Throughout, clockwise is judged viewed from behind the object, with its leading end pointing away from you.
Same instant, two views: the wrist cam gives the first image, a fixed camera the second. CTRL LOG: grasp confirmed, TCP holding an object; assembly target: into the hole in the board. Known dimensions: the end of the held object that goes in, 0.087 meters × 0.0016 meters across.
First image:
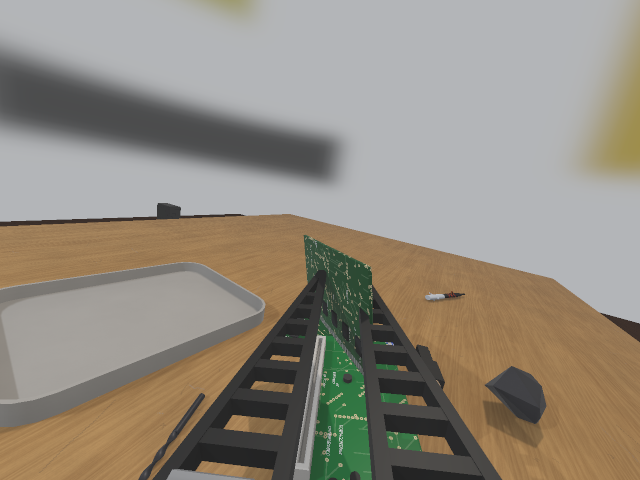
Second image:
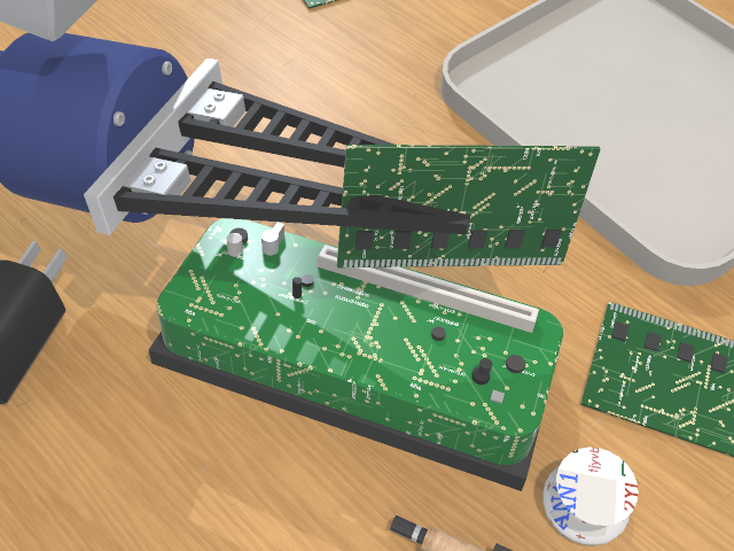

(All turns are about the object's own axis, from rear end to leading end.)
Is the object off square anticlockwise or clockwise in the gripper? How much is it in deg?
26° anticlockwise
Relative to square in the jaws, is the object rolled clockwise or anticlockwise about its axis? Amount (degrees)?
26° anticlockwise
